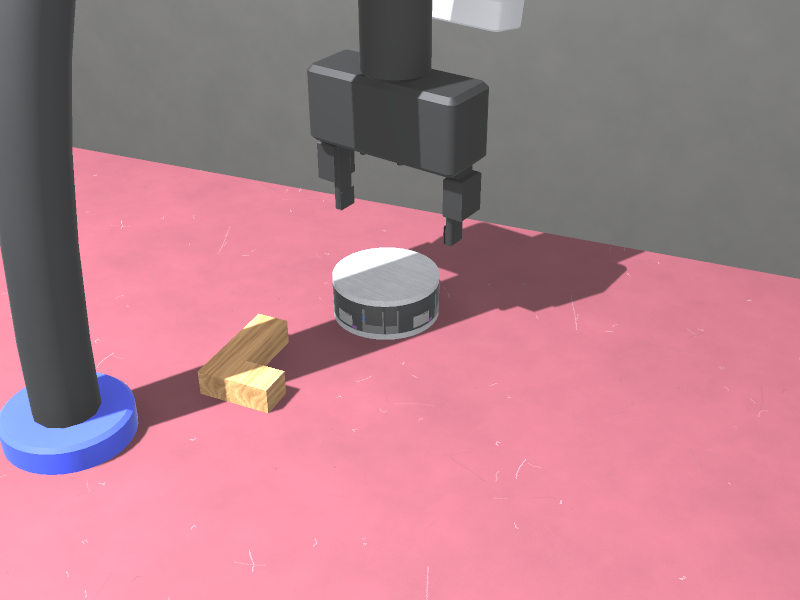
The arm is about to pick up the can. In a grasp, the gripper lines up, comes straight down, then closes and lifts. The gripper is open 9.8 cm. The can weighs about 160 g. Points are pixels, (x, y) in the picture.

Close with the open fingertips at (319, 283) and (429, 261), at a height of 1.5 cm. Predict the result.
It slips out as the fingers close.
